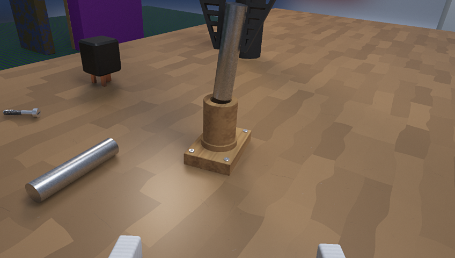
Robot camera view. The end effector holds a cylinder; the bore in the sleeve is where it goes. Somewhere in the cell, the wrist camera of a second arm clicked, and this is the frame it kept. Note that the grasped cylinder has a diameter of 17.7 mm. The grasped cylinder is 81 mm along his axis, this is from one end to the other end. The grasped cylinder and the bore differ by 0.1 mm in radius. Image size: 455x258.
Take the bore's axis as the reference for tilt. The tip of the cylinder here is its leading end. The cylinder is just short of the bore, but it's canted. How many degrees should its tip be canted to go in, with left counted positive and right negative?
-5.8°

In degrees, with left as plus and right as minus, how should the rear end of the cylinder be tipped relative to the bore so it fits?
+5.8°

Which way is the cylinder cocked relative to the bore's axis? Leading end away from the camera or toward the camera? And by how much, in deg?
Away, 0.8°

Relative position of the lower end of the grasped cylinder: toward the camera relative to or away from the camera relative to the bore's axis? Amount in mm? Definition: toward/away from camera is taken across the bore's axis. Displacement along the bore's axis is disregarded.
Can't tell exactly from this view: somewhere between 7.0 mm toward and 4.0 mm away. A closer look or another angle would help.

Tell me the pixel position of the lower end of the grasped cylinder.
[222, 96]

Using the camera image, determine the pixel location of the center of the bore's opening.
[220, 99]

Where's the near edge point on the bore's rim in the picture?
[220, 103]

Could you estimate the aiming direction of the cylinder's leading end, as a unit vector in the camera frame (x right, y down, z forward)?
[-0.15, 0.86, 0.48]

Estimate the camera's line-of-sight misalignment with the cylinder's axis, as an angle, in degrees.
66.7°

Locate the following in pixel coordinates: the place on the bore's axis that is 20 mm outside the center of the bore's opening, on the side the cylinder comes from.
[221, 78]

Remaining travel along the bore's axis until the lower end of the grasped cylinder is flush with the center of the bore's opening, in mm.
3.1 mm

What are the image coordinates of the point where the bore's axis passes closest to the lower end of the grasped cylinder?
[220, 96]

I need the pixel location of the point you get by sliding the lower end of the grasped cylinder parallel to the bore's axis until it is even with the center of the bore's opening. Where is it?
[222, 99]
